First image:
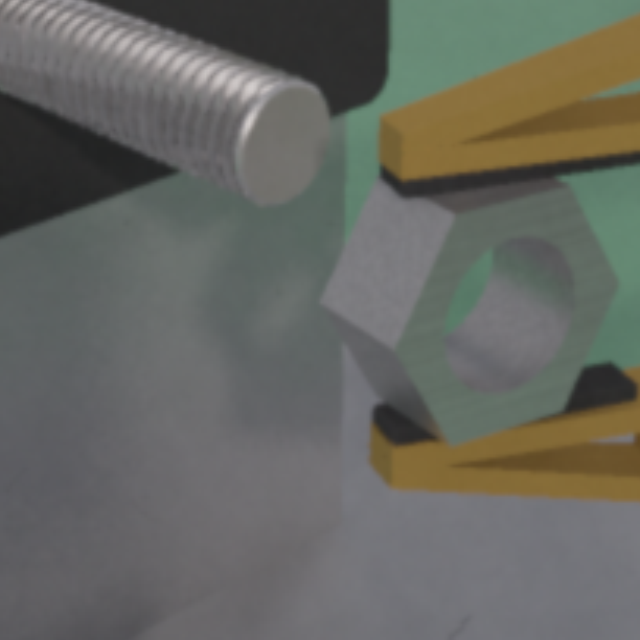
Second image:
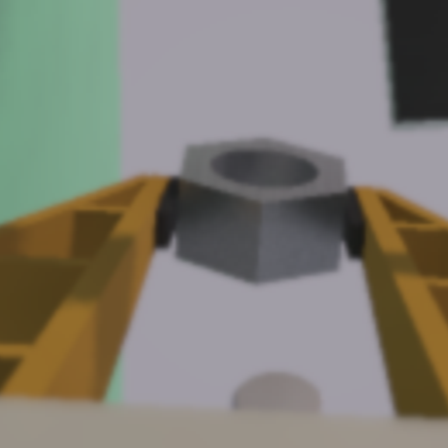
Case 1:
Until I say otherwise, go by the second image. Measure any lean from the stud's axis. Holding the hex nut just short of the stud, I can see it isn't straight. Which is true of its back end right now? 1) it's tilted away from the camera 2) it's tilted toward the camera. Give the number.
1
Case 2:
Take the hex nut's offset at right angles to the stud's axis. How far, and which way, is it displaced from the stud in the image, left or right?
4 mm left
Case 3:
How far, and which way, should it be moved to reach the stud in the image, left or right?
4 mm right
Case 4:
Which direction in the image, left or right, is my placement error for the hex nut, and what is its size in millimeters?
Left, 4 mm
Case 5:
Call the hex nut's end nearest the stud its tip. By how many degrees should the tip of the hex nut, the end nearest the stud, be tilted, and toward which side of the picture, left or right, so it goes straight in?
1.6° to the right
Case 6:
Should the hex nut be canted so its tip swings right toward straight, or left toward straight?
Right
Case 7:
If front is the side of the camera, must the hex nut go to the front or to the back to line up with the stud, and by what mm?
To the front, 4 mm.
